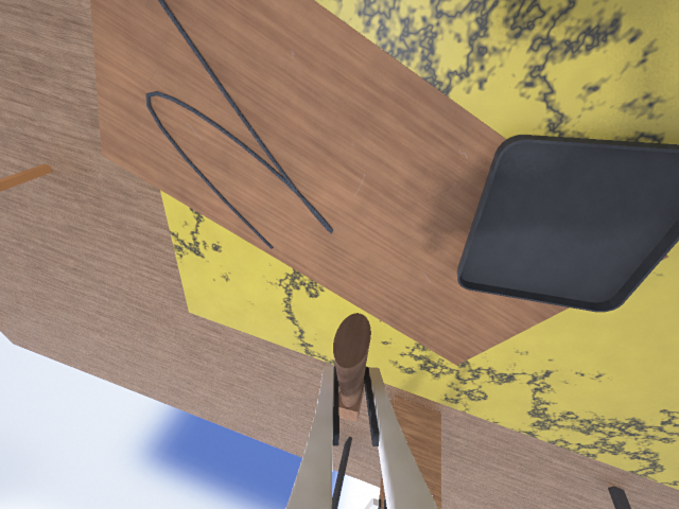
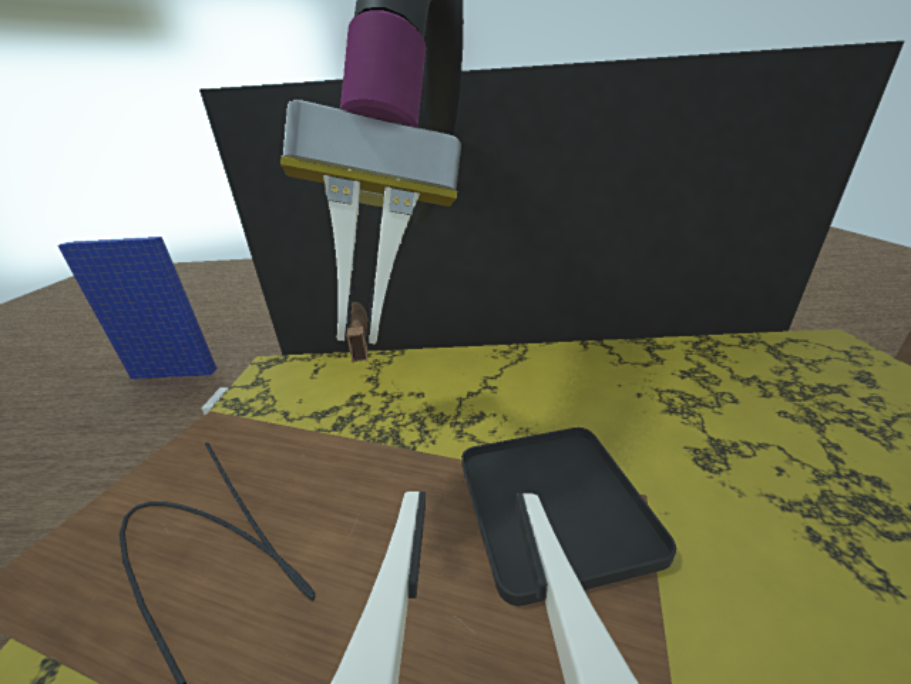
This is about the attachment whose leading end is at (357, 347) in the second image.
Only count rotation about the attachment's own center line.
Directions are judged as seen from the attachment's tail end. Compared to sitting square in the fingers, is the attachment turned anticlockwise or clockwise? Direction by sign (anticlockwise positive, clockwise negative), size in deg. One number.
-15

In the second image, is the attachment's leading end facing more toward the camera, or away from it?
Toward

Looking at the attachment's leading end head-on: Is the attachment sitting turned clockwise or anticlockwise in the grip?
Anticlockwise

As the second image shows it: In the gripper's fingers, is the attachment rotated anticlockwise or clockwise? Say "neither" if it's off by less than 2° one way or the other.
Anticlockwise

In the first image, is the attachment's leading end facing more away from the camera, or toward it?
Away
